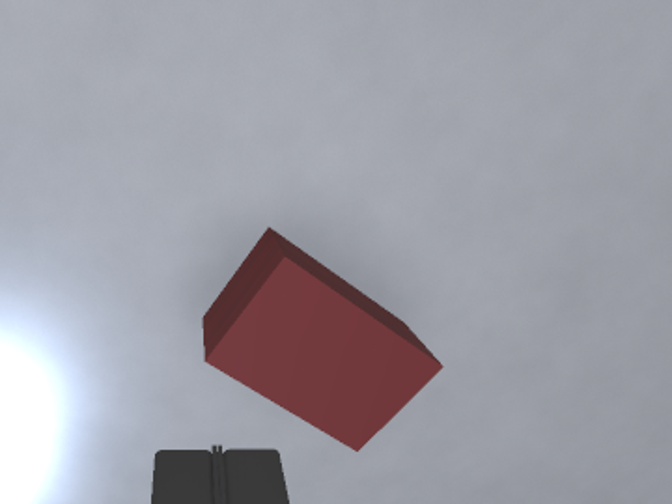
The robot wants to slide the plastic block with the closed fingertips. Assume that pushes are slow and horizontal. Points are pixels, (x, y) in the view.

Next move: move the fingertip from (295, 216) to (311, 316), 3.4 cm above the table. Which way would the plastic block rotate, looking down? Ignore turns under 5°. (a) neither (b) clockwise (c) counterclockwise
c
